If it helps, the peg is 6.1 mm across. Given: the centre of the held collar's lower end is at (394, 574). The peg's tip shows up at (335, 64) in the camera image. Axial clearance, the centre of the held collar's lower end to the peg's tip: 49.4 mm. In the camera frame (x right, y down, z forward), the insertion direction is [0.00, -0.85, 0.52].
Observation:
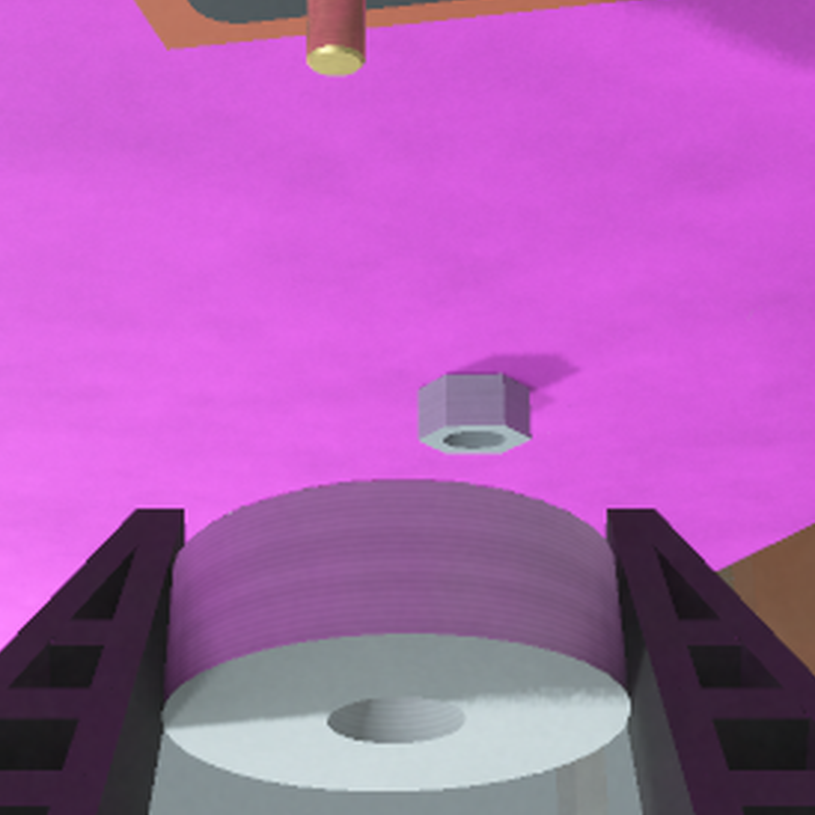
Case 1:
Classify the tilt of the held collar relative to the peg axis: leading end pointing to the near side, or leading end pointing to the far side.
far side
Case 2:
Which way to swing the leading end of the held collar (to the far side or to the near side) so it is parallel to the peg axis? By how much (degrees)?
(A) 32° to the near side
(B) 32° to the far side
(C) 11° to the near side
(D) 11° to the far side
C
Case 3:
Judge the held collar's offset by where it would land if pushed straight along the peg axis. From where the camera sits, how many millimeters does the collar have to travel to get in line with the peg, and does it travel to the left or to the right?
5.8 mm, to the left
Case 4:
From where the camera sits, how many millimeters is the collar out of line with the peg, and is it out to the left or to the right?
5.8 mm, to the right
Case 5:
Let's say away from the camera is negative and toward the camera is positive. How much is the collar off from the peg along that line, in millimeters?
-2.0 mm
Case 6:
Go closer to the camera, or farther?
Closer.
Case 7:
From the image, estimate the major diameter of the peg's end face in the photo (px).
51
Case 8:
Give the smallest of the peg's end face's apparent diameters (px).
24
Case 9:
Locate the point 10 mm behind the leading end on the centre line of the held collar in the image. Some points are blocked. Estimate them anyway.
(396, 694)
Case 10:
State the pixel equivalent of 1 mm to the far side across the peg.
4.7
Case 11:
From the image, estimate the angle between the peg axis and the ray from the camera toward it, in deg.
61
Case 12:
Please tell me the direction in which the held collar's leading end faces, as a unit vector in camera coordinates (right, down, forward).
[-0.02, -0.74, 0.68]
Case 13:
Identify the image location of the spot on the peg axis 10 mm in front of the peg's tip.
(334, 153)
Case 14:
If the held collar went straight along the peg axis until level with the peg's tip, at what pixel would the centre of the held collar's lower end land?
(392, 73)
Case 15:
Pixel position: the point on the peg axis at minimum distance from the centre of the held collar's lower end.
(326, 570)
